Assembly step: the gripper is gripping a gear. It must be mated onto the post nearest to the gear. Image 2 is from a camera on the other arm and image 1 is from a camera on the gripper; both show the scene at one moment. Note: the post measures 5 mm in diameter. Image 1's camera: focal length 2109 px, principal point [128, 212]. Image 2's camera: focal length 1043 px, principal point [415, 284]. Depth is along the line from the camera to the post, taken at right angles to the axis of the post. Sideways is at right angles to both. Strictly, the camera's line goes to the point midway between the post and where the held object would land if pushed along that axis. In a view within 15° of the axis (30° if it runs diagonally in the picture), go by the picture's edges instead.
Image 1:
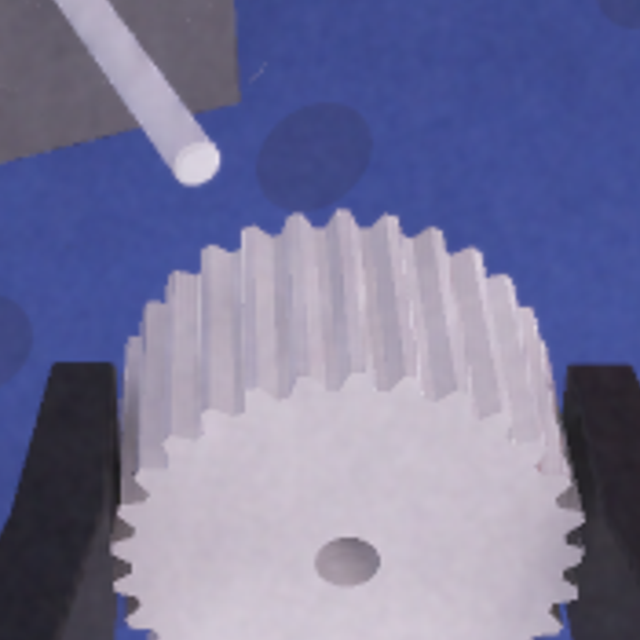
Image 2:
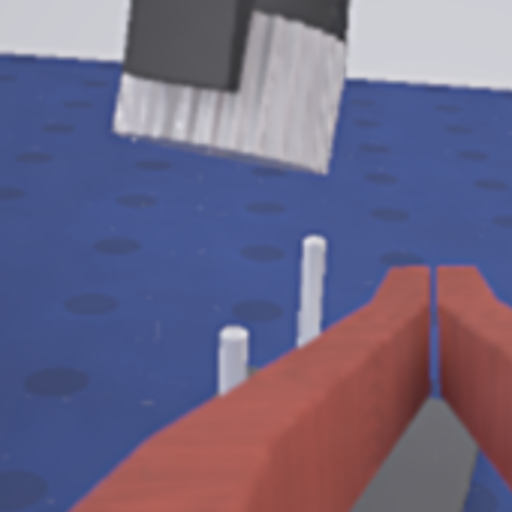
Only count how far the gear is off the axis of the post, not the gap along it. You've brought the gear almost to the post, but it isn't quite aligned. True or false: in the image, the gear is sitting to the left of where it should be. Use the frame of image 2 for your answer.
True

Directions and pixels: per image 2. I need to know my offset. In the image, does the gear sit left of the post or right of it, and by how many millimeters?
Left of it, 3 mm

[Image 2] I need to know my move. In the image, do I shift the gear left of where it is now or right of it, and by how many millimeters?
Right of it, 3 mm

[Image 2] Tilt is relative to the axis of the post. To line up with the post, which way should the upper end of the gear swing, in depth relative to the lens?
Toward the lens

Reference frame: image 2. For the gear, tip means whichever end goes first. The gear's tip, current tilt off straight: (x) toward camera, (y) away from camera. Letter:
x

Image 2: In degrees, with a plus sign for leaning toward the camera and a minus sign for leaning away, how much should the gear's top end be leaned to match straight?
+19°

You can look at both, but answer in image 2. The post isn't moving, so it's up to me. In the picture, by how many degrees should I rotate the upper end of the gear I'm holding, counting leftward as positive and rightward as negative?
8°

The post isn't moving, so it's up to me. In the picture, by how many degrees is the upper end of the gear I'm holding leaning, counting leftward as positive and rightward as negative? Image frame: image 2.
-8°

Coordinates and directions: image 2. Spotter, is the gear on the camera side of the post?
No

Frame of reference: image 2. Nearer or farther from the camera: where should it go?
nearer
